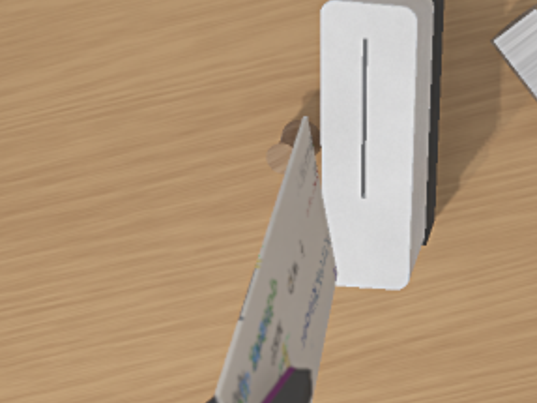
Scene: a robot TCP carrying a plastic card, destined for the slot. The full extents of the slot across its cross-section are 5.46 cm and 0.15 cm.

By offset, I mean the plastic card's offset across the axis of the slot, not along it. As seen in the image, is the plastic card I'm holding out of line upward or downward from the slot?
downward
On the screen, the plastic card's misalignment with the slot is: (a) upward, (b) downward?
(b) downward
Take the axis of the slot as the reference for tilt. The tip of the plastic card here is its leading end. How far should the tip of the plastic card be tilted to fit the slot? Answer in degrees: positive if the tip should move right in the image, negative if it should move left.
+4°
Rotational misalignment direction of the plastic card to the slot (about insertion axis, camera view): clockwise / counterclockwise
counterclockwise
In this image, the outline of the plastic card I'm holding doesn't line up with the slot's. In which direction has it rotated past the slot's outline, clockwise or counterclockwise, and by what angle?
Counterclockwise, 5°.
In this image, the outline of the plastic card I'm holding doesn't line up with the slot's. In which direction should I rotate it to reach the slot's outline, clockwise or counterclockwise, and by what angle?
Clockwise, 5°.
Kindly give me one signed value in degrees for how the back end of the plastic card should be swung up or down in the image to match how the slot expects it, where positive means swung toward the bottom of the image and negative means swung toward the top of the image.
-18°
